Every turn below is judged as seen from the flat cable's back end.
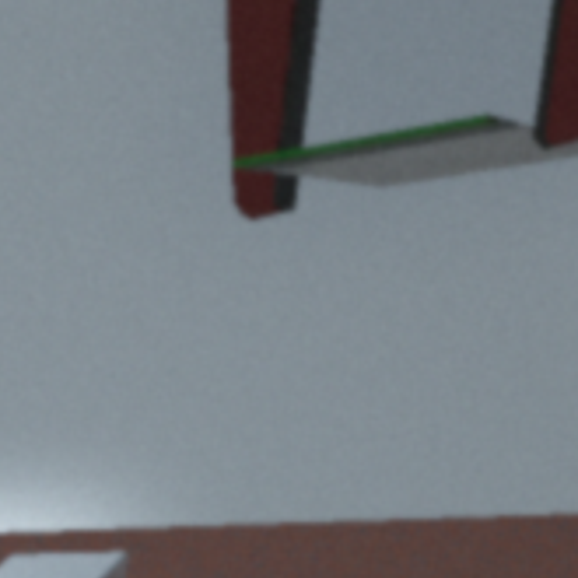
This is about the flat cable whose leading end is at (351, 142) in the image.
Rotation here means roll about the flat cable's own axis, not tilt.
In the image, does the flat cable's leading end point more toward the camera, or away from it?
toward
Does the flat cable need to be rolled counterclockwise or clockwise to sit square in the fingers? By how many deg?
5° clockwise
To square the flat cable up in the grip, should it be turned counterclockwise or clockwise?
clockwise
